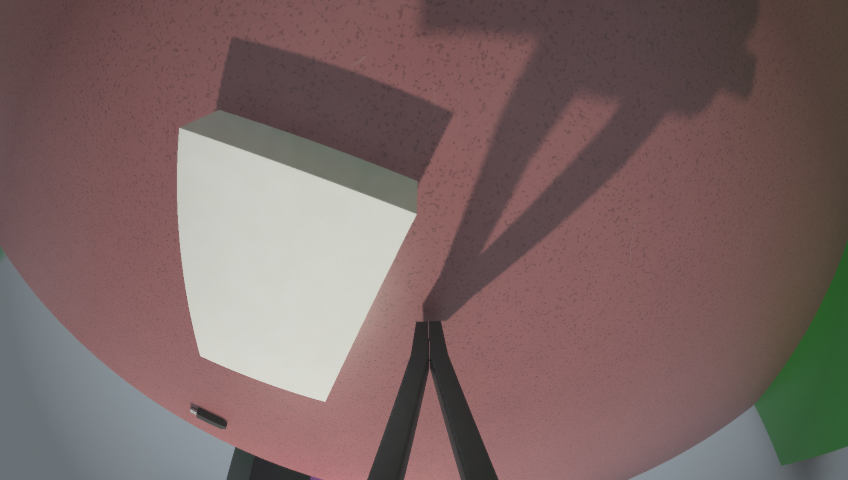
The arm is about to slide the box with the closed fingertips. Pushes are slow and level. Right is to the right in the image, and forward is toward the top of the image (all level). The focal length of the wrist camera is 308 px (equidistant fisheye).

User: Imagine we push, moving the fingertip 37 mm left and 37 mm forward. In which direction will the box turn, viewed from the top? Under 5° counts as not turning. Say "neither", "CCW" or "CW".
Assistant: CCW

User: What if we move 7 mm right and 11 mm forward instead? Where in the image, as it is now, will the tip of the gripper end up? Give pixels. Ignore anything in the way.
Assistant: (444, 313)
